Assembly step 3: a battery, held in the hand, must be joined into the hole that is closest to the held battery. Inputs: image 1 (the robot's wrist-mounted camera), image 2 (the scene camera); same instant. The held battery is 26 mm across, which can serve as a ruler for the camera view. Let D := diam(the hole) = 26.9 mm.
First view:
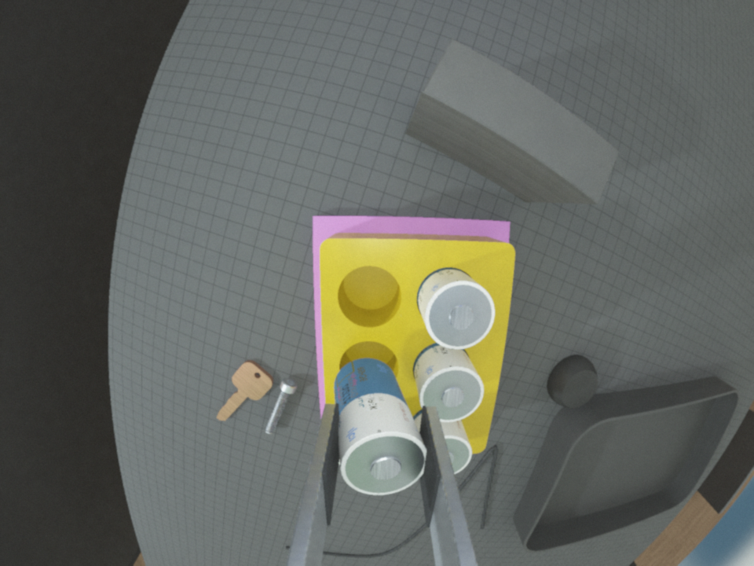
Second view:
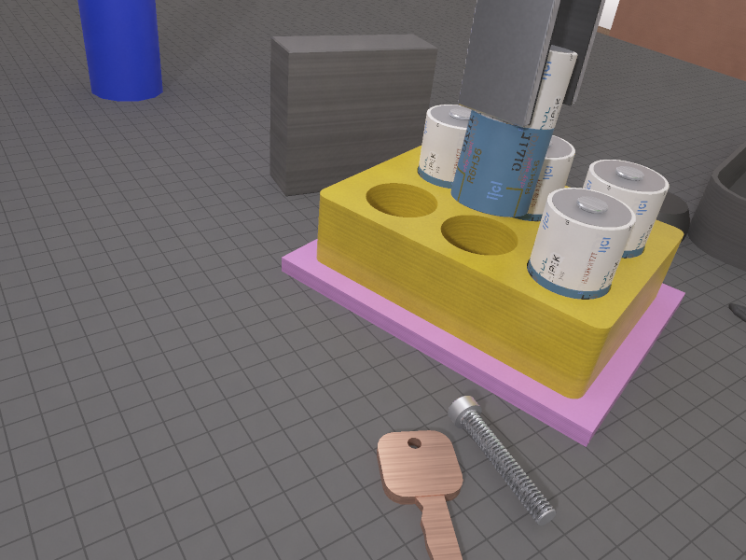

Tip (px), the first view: (365, 385)
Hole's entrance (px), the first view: (368, 368)
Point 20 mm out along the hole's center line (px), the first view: (367, 391)
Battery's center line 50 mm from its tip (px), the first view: (385, 466)
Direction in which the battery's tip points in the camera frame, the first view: [-0.15, -0.21, 0.97]
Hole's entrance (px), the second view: (479, 234)
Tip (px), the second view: (488, 201)
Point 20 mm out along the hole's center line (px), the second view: (491, 181)
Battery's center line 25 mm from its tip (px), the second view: (510, 127)
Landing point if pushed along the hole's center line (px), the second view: (480, 236)
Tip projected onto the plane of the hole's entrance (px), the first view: (366, 370)
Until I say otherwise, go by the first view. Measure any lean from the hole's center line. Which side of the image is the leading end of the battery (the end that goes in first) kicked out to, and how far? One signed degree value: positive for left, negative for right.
9°
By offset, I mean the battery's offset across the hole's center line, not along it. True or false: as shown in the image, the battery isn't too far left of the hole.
False
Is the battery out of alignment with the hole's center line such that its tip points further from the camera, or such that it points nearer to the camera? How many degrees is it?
Further, 1°
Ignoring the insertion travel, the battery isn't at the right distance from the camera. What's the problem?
It's too far from the camera.
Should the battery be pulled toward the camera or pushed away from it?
pulled
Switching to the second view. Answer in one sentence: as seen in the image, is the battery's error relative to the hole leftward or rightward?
Its error is rightward.
